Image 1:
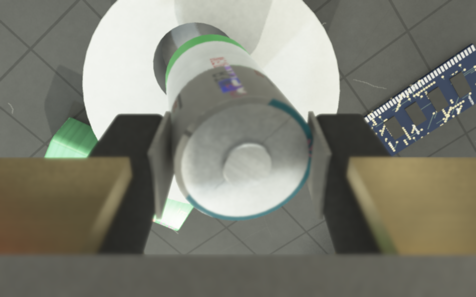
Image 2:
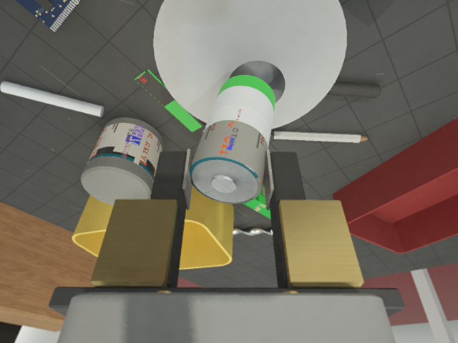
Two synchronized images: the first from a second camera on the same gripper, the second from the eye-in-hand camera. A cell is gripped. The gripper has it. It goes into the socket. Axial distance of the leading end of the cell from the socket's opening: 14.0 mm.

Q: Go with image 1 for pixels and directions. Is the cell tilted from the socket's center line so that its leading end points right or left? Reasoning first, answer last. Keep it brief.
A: Leading end at x=211, y=80
50 mm back along its center line: x=237, y=142
If it were straight, that would be at x=207, y=143
The difference has a component of 30.1 px right
At about 3.96 px/mm, that's 30.1 / 3.96 = 7.6 mm
Its tail end leans asin(7.6 / 50) = 9° that way, so its leading end points left
Answer: Left
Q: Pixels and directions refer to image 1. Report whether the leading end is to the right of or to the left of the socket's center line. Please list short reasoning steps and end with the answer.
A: Leading end at x=211, y=80, socket at x=197, y=67
Gap along the axis ≈ 14.0 mm
Pushed straight in, it lands at x=211, y=68
Its miss has a component of 14.5 px right
Scale that way ≈ 2.53 px/mm
Offset = 14.5 / 2.53 = 5.7 mm
Answer: Right
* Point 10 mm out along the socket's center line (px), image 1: x=196, y=75
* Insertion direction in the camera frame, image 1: [-0.04, -0.48, 0.88]
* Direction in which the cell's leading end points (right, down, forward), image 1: [-0.20, -0.47, 0.86]
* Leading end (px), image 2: x=246, y=100
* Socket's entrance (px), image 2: x=256, y=87
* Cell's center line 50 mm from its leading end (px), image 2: x=229, y=164
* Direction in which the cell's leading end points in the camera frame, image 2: [0.20, -0.75, 0.63]
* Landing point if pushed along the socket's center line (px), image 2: x=246, y=86
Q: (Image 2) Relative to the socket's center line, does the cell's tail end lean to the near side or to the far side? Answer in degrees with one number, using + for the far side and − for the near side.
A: -1
